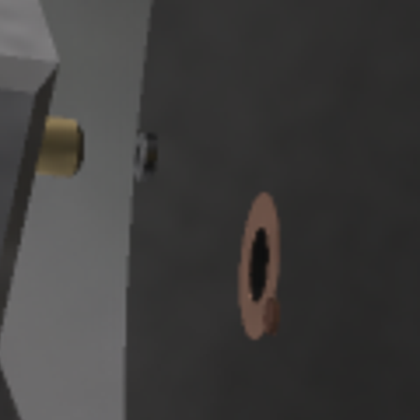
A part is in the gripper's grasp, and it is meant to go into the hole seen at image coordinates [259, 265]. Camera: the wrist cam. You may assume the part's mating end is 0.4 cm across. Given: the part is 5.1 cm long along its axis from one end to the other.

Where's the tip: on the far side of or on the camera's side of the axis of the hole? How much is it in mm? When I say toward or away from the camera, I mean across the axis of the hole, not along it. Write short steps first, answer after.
Tip at [79, 149], hole at [259, 265]
Gap along the axis ≈ 10.2 mm
Pushed straight in, it lands at [223, 178]
Its miss has a component of 43.5 px away from the camera
Scale that way ≈ 3.91 px/mm
Offset = 43.5 / 3.91 = 11.1 mm
Final answer: 11.1 mm to the far side
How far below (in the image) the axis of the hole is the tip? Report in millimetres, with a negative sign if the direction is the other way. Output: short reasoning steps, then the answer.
Tip at [79, 149], hole at [259, 265]
Gap along the axis ≈ 10.2 mm
Pushed straight in, it lands at [223, 178]
Its miss has a component of 78.2 px up in the image
Scale that way ≈ 15.84 px/mm
Offset = 78.2 / 15.84 = 4.9 mm
Final answer: -4.9
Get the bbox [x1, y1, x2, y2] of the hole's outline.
[249, 227, 269, 303]
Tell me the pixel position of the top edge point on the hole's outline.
[262, 227]
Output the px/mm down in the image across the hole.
17.0
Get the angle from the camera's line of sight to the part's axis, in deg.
76
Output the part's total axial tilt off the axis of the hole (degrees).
7
